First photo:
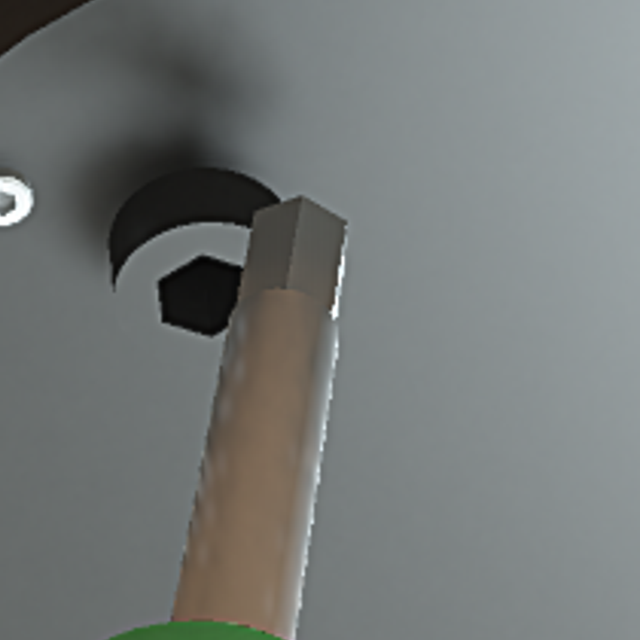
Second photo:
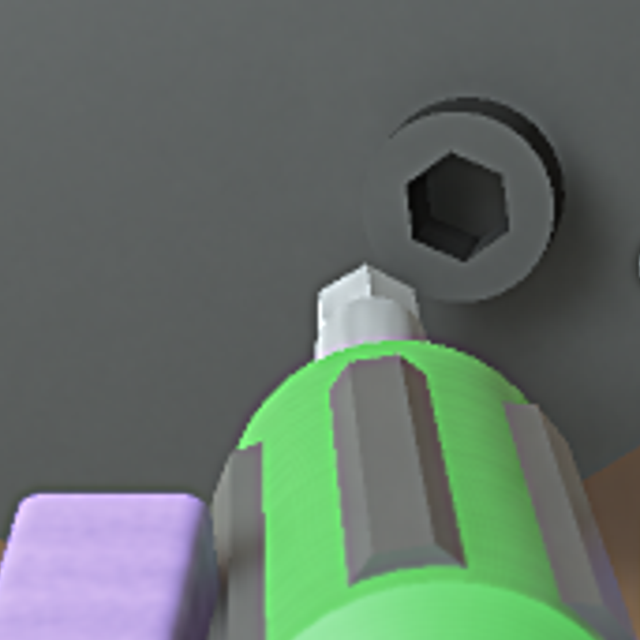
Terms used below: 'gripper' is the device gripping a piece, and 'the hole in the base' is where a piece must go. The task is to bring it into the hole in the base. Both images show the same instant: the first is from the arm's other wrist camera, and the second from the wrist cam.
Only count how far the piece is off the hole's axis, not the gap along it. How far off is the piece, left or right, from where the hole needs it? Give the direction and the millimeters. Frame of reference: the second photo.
5.7 mm left
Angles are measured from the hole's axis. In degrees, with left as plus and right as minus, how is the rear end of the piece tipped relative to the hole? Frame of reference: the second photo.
-11°
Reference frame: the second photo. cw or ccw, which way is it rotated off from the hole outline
cw
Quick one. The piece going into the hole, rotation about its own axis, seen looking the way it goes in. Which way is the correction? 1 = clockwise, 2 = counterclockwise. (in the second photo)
2
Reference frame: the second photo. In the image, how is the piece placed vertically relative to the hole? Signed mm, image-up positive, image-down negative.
-6.8 mm
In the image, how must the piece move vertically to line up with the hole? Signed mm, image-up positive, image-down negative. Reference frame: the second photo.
+6.8 mm
